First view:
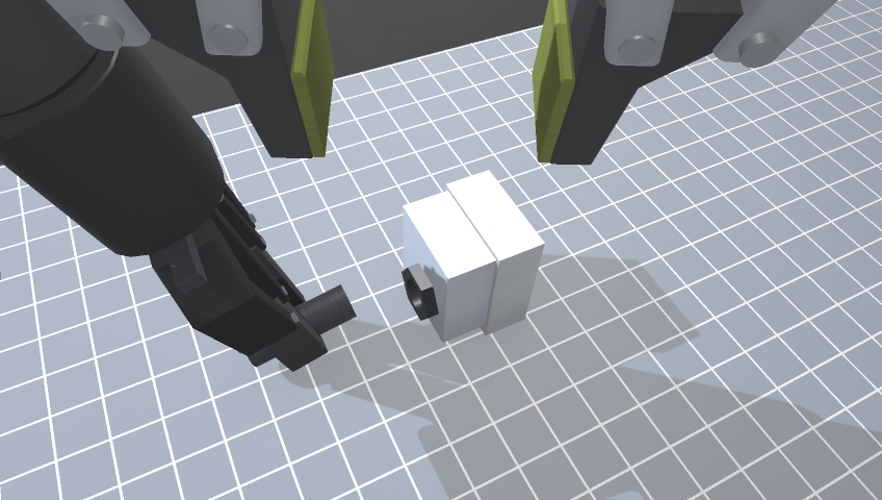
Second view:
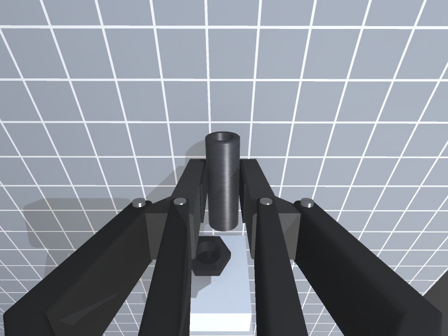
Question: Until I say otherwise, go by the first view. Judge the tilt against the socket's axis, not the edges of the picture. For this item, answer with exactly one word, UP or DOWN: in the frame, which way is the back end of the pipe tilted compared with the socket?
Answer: DOWN
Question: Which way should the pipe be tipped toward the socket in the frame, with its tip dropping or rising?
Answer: dropping
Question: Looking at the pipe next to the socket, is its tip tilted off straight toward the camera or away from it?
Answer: Its tip is tilted off toward the camera.
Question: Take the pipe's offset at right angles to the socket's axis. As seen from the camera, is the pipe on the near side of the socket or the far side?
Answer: far
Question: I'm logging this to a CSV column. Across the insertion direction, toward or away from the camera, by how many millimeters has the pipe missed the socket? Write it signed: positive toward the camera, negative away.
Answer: -5.7
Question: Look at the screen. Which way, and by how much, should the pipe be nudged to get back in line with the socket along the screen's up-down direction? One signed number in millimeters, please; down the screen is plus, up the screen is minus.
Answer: +9.5 mm
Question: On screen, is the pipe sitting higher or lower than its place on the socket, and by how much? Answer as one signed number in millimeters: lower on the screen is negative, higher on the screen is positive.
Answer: +9.5 mm
